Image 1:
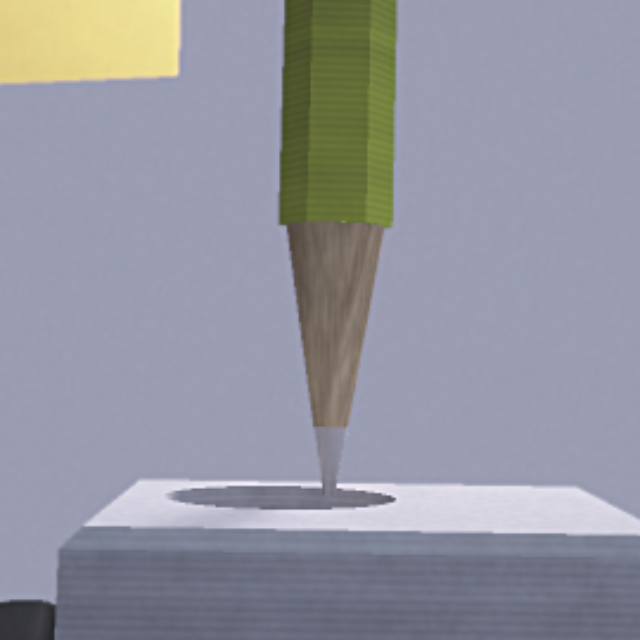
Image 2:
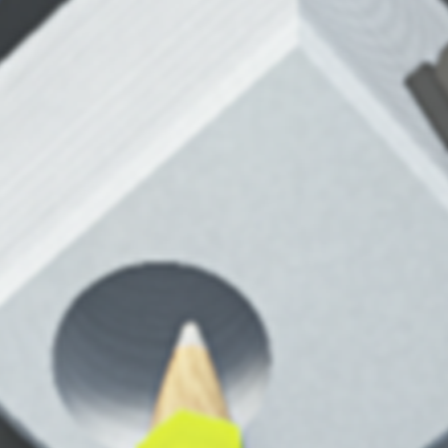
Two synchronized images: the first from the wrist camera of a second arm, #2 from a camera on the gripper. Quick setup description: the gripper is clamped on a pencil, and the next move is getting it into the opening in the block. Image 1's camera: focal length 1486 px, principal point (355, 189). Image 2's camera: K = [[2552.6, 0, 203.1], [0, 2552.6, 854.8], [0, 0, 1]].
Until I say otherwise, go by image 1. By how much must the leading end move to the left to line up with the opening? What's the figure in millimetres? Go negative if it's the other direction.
3.4

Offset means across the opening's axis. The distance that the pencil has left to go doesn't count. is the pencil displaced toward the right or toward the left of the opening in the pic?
toward the right
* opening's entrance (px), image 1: (280, 496)
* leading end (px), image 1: (329, 494)
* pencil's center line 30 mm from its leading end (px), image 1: (339, 68)
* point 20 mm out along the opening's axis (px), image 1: (287, 207)
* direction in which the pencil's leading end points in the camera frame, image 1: [-0.02, 0.99, -0.11]
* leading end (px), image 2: (190, 329)
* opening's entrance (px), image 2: (161, 362)
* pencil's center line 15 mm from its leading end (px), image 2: (192, 434)
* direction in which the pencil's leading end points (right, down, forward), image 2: [-0.01, -0.63, 0.78]
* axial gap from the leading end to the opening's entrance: 0.2 mm
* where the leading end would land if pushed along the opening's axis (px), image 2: (190, 328)
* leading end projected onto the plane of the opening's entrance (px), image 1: (329, 496)

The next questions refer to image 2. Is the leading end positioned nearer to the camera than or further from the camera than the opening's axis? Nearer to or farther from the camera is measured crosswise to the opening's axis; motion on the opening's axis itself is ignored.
nearer

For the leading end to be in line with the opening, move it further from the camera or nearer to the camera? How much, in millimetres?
further, 2.7 mm
